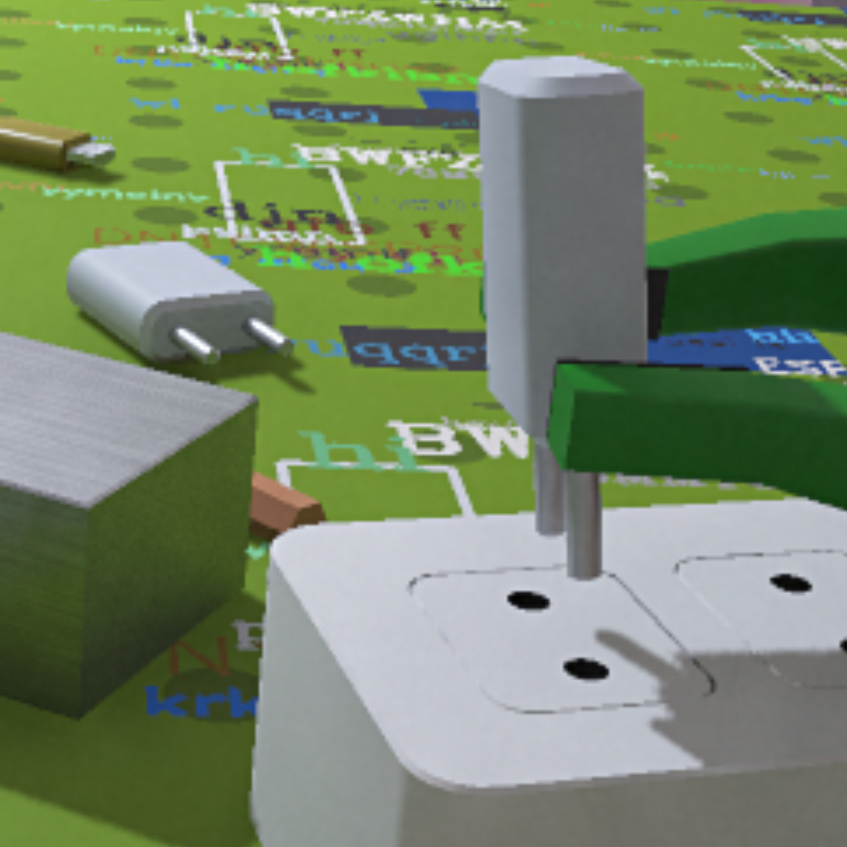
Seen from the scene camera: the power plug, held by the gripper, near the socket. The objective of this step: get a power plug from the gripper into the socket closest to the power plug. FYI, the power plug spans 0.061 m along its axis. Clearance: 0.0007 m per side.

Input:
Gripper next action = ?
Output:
Tilt the power plug's rear end 9.0° right and 6.6° toward the camera, pivoting on its tip. Roll it 11.2° counterclockwise, as seen from its rear end. Move the power plug 1.0 mm toward the camera. Then push it straight in.
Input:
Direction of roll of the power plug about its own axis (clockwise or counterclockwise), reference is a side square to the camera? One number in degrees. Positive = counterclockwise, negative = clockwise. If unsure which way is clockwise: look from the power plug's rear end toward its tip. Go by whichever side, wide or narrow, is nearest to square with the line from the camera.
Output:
+12.0
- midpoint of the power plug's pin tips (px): (568, 554)
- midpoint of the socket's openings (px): (556, 634)
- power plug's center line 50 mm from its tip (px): (558, 158)
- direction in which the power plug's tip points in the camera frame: [0.06, 0.96, 0.27]
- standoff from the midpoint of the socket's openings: 11.0 mm
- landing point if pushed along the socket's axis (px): (557, 630)
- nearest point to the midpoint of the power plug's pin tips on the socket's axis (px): (567, 557)
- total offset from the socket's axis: 1.0 mm
